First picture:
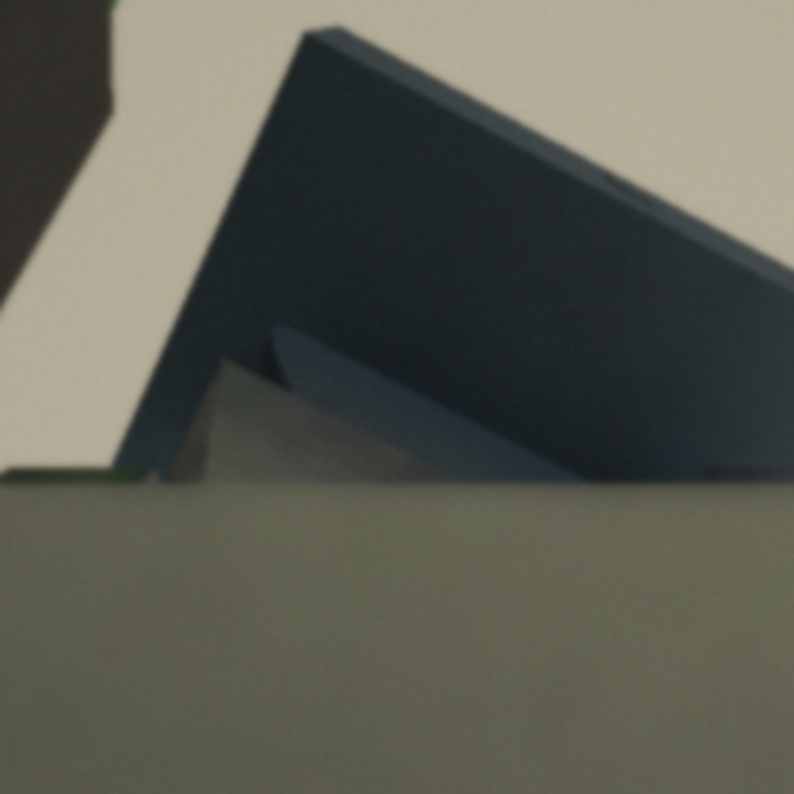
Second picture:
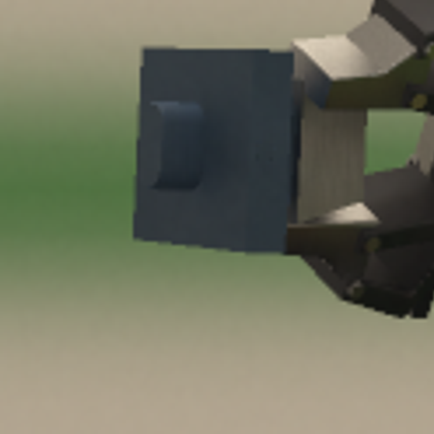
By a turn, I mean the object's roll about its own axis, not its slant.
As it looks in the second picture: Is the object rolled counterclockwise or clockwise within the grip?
counterclockwise
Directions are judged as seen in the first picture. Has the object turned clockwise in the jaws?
yes
